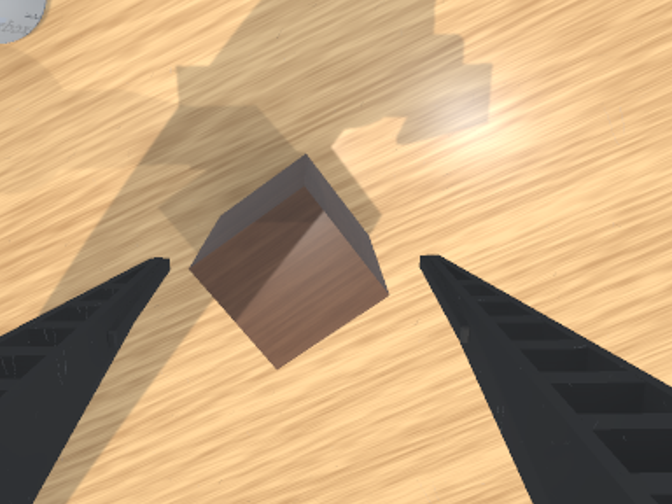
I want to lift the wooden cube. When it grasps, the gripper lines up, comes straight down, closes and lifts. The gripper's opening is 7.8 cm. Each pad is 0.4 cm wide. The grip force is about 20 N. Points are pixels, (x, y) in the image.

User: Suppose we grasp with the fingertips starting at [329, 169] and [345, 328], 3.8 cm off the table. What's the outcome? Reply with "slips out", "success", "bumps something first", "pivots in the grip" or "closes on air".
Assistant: slips out
